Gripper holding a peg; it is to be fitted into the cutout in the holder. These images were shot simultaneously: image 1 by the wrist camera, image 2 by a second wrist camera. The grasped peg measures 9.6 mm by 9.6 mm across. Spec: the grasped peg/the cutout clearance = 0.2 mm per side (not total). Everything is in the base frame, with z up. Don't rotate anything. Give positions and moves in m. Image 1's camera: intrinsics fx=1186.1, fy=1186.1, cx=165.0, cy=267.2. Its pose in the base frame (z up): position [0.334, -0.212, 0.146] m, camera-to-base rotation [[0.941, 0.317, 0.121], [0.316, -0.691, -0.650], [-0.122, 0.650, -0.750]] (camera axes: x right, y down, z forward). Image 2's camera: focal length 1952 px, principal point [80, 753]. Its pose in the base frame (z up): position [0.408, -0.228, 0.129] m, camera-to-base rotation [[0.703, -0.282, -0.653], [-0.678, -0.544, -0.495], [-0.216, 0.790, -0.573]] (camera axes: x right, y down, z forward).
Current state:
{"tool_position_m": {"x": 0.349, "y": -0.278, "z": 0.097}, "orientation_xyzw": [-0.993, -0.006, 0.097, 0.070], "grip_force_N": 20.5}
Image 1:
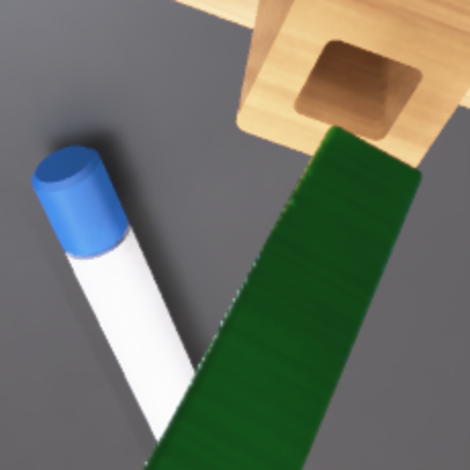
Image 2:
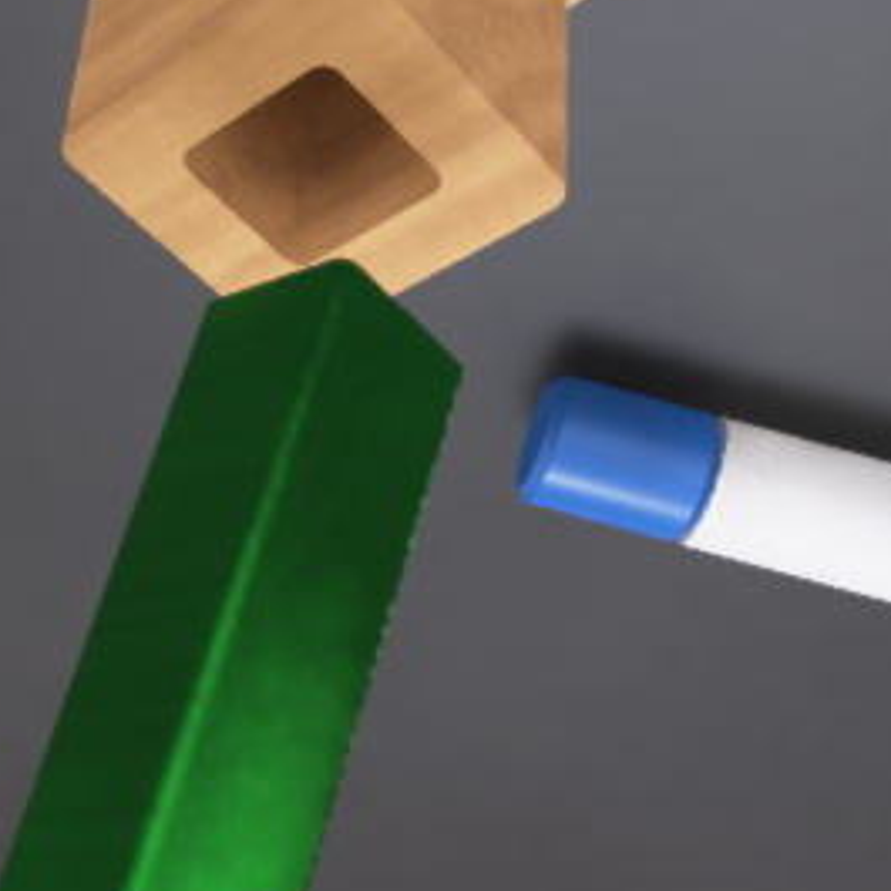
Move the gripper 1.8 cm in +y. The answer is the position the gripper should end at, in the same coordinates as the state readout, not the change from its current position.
{"x": 0.349, "y": -0.260, "z": 0.097}

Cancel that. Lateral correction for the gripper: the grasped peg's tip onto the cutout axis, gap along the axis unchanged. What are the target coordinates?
{"x": 0.348, "y": -0.277, "z": 0.097}

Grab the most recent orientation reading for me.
[-0.993, -0.006, 0.097, 0.070]
